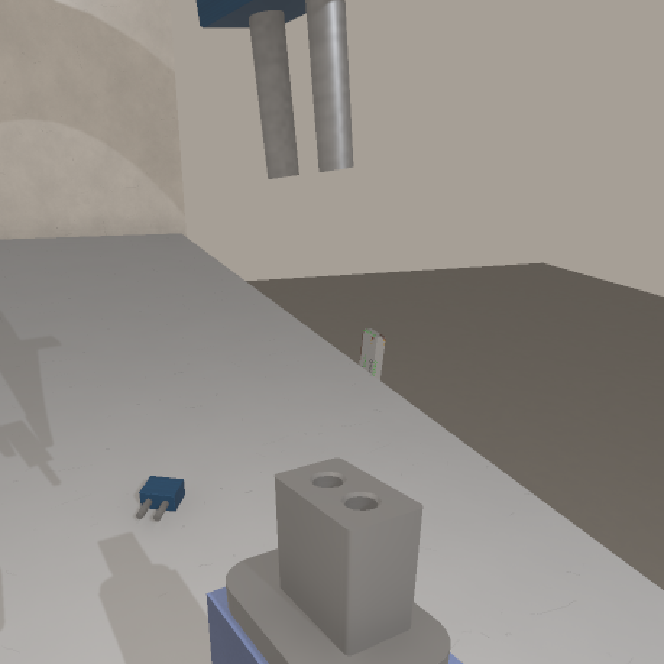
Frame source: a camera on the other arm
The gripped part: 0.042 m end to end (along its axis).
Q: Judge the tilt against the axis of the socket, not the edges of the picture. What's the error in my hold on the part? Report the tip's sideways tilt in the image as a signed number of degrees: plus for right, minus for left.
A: 4.9°
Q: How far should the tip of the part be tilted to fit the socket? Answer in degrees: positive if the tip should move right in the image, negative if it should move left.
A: -4.9°
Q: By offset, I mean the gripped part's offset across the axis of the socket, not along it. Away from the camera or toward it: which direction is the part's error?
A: Toward the camera.
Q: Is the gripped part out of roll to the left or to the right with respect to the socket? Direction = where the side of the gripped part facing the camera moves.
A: Right
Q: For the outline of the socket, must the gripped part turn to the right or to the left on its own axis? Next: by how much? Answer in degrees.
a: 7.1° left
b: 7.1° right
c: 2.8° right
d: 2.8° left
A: a
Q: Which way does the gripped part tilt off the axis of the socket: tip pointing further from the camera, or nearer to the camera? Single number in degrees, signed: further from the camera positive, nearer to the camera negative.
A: +3.4
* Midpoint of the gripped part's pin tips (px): (308, 173)
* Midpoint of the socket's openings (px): (343, 489)
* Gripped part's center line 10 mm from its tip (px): (300, 86)
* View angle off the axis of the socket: 63.6°
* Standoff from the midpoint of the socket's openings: 55.4 mm
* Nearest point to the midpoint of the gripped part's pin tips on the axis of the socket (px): (349, 175)
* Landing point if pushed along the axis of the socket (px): (312, 512)
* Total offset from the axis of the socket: 11.5 mm
